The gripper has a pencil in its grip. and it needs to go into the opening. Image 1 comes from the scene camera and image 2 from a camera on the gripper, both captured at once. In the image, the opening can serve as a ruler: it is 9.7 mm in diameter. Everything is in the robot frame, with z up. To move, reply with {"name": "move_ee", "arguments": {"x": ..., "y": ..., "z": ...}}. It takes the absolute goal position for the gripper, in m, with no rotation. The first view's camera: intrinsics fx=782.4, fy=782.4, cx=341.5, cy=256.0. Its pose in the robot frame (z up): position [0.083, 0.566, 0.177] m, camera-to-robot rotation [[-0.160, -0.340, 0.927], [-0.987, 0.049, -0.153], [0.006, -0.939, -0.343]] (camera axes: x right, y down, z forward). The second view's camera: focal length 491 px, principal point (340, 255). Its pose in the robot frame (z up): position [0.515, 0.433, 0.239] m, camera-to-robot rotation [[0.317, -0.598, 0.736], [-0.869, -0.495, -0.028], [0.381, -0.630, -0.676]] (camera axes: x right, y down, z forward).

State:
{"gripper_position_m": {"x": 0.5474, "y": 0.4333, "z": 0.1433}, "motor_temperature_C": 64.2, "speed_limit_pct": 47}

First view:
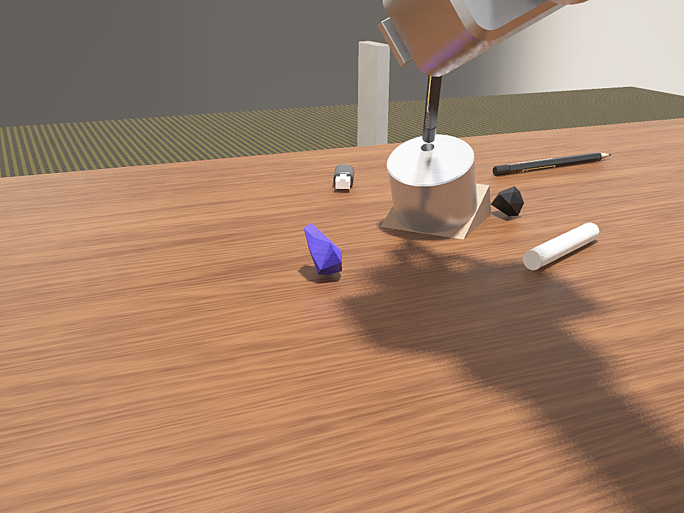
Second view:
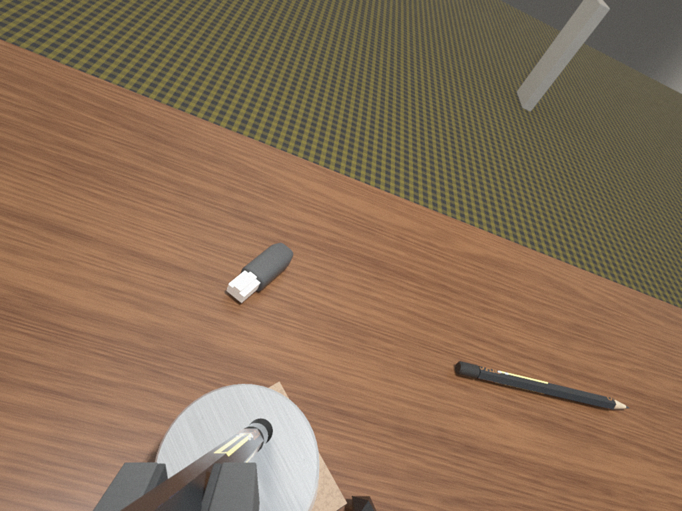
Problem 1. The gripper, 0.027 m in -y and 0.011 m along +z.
{"name": "move_ee", "arguments": {"x": 0.5474, "y": 0.4063, "z": 0.1543}}
